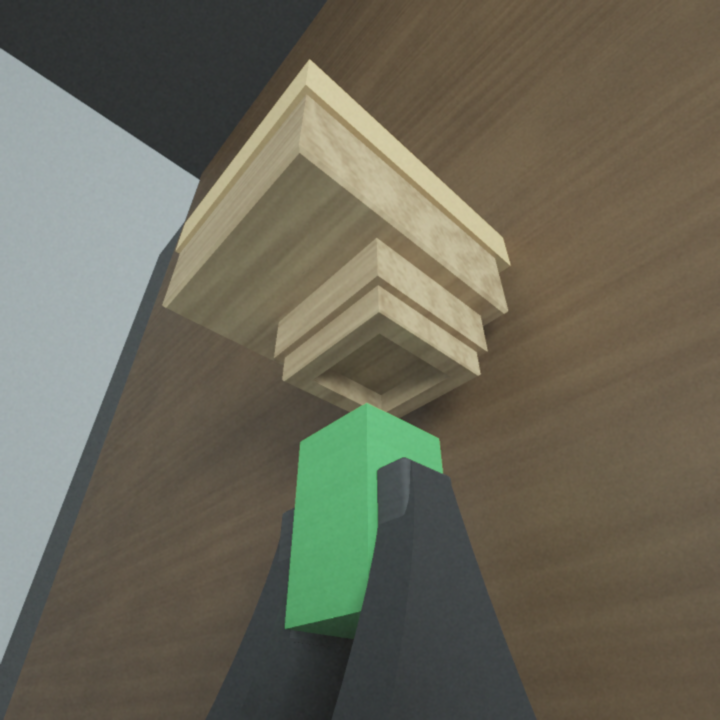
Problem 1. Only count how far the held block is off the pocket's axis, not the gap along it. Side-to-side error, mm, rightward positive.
-2.9 mm
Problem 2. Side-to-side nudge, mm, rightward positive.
2.9 mm
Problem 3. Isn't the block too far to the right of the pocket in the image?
No
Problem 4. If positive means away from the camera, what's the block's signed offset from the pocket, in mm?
-4.3 mm
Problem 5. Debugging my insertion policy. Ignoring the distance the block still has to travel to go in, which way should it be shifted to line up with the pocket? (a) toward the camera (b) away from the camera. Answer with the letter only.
b
